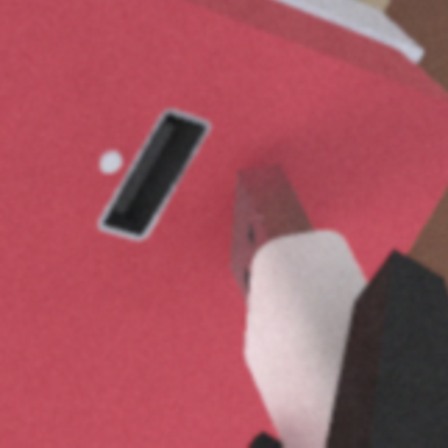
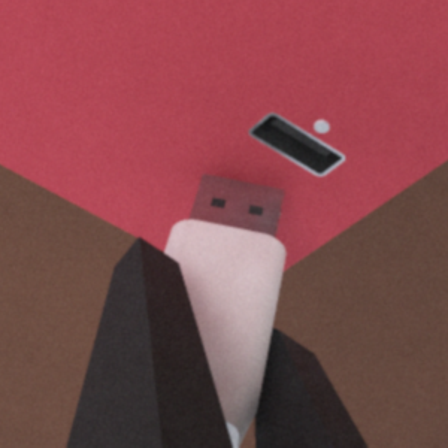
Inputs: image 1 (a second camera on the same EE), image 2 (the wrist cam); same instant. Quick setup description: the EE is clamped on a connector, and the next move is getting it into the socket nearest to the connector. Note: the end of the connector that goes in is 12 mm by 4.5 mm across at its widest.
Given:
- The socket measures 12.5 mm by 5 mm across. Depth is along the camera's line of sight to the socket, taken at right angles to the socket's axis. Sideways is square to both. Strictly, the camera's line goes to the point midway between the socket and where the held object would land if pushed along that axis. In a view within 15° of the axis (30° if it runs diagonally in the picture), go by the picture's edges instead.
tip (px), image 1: [254, 215]
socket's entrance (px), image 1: [154, 175]
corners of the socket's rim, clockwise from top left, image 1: [166, 111], [208, 125], [142, 237], [100, 224]
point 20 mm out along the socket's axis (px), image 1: [248, 297]
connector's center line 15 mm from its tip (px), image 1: [304, 319]
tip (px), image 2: [242, 192]
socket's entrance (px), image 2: [297, 145]
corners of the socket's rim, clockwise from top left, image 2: [249, 132], [272, 113], [343, 157], [320, 174]
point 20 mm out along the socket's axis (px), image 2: [285, 262]
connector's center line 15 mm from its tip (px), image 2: [223, 265]
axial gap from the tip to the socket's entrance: 0.1 cm
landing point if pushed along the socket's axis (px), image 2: [243, 185]
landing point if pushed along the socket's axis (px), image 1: [248, 208]
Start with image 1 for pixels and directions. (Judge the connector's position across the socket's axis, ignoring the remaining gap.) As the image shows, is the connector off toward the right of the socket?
Yes
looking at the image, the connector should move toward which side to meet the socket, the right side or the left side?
the left side
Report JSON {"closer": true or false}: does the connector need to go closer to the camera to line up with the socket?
{"closer": true}
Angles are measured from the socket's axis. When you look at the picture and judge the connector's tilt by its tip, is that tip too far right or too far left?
The tip is too far right.
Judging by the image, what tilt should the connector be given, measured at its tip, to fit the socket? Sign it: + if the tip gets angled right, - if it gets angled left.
-9.5°
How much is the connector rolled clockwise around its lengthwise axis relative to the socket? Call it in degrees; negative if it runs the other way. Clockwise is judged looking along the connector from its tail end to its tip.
-31.5
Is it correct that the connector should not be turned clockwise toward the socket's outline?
No
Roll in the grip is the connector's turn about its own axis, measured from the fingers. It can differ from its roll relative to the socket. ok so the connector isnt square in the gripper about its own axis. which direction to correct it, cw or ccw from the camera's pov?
cw
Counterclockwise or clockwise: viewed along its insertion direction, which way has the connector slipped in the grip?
It has slipped counterclockwise in the grip.
